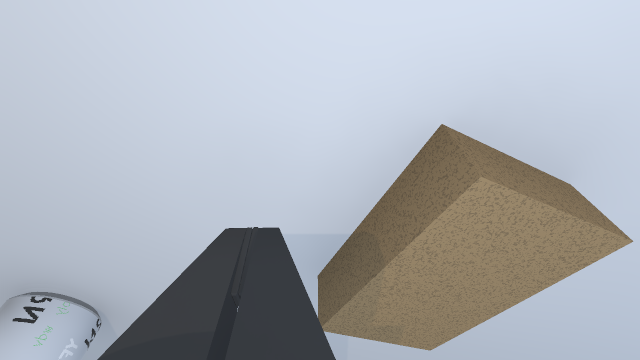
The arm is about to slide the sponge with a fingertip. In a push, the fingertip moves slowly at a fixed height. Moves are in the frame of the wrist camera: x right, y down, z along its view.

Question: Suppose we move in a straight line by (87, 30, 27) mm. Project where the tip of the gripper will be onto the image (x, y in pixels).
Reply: (463, 290)

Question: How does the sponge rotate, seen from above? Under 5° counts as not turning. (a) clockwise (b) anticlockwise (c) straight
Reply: c

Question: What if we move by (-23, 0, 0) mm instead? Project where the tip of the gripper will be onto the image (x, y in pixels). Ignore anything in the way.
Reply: (190, 233)

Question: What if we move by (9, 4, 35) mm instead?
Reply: (291, 227)

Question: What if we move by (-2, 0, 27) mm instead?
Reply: (265, 221)

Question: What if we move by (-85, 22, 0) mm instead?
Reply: (11, 295)

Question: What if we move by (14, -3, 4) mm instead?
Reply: (295, 223)

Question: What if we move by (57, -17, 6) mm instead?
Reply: (410, 184)
